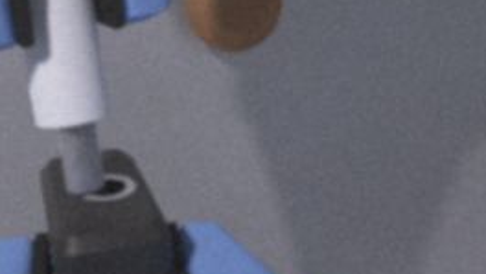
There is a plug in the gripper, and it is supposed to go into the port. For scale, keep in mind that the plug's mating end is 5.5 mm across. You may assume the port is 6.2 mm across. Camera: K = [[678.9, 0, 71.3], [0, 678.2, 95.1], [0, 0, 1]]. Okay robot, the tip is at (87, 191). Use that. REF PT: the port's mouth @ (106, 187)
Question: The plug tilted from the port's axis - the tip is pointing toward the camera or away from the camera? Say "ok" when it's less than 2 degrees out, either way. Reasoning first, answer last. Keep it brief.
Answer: If it were straight, the plug would be seen about 64° from end-on
It's seen about 72° from end-on
Its rear end leans 72 - 64 = 8° away from the camera, so its tip points toward the camera
Answer: Toward

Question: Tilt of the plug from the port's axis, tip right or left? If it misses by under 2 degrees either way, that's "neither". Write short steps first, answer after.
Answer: Tip at (87, 191)
20 mm back along its center line: (62, 53)
If it were straight, that would be at (69, 56)
The difference has a component of 7.7 px left
At about 7.4 px/mm, that's 7.7 / 7.4 = 1.0 mm
Its rear end leans asin(1.0 / 20) = 3° that way, so its tip points right
Answer: Right

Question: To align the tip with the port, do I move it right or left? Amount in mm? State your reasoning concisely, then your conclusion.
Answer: Tip at (87, 191), port at (106, 187)
Gap along the axis ≈ 3.0 mm
Pushed straight in, it lands at (90, 210)
Its miss has a component of 19.2 px left
Scale that way ≈ 6.75 px/mm
Offset = 19.2 / 6.75 = 2.8 mm
Answer: 2.8 mm right

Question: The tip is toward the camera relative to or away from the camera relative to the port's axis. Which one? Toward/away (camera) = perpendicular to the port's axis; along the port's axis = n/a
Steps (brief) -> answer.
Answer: Tip at (87, 191), port at (106, 187)
Gap along the axis ≈ 3.0 mm
Pushed straight in, it lands at (90, 210)
Its miss has a component of 21.1 px toward the camera
Scale that way ≈ 3.02 px/mm
Offset = 21.1 / 3.02 = 7.0 mm
Answer: Toward
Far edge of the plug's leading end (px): (87, 187)
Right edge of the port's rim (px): (126, 185)
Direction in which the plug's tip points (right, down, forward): [0.18, 0.97, 0.17]
